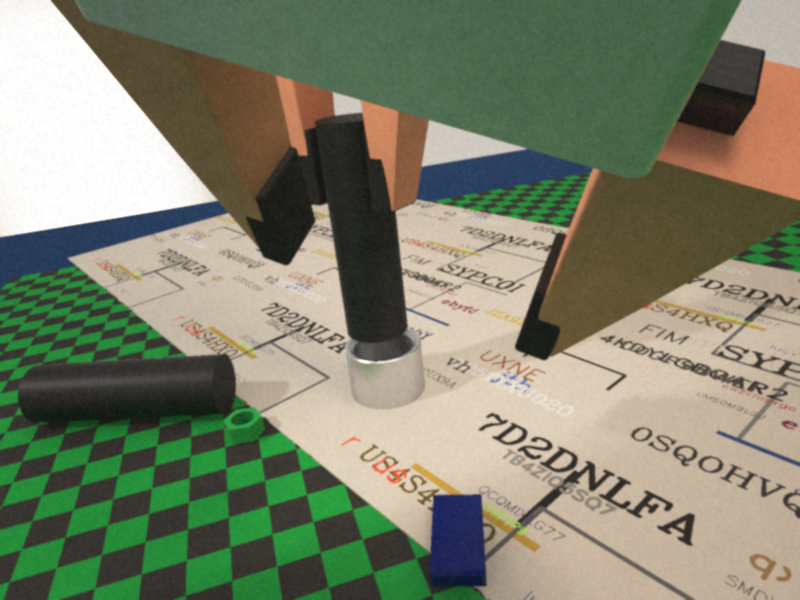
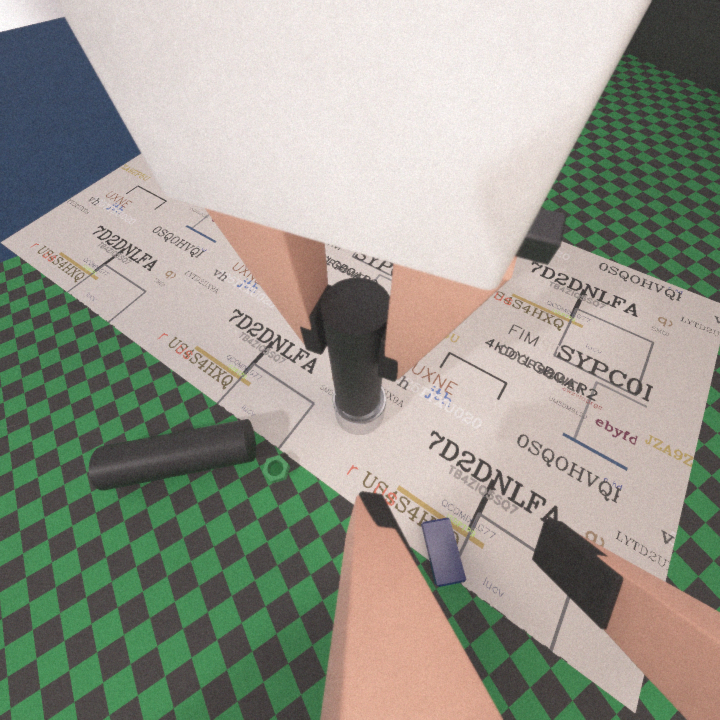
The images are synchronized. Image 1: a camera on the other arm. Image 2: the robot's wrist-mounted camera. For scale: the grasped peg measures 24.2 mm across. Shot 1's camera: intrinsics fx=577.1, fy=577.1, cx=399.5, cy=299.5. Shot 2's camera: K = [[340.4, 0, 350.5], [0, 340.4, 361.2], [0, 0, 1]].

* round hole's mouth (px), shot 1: (382, 342)
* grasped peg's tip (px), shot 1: (377, 328)
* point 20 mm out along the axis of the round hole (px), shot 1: (377, 297)
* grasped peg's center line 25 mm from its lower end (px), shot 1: (370, 269)
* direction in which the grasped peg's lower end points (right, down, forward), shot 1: [0.10, 0.90, 0.41]
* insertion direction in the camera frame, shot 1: [0.10, 0.91, 0.41]
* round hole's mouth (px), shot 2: (359, 397)
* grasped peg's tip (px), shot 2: (357, 395)
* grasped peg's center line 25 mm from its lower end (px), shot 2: (357, 375)
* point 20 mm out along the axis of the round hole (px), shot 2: (359, 383)
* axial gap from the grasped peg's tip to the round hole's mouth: 7.3 mm
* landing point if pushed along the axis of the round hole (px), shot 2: (358, 400)
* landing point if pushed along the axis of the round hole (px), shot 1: (379, 344)
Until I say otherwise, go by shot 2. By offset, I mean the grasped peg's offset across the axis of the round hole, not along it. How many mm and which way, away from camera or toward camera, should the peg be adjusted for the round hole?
1.5 mm away from the camera.
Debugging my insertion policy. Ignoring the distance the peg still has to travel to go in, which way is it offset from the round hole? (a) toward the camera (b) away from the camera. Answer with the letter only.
a
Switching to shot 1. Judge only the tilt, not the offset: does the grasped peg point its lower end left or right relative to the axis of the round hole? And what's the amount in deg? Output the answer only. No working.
0 degrees
